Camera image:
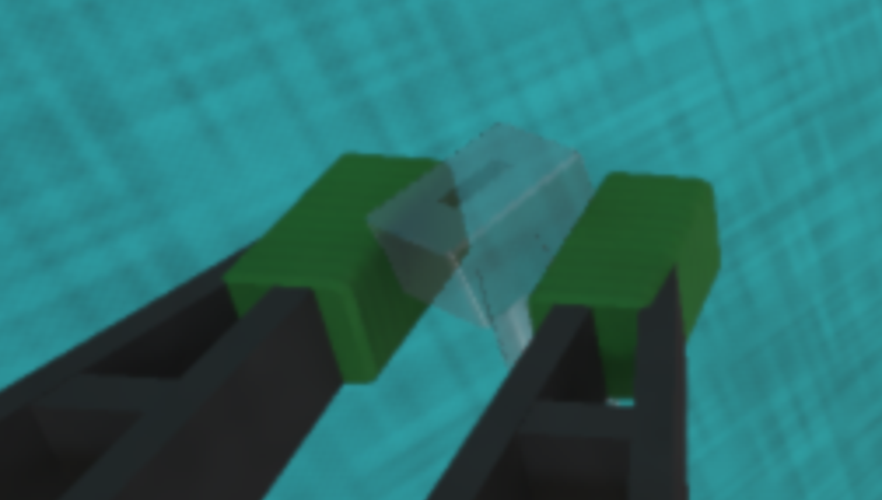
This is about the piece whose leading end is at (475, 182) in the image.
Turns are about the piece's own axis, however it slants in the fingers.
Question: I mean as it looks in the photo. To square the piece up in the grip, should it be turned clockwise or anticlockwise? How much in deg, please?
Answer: 25° anticlockwise
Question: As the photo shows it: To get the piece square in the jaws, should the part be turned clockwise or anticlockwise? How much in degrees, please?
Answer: 25° anticlockwise
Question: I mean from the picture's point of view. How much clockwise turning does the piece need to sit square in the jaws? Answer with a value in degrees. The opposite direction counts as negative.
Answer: -25
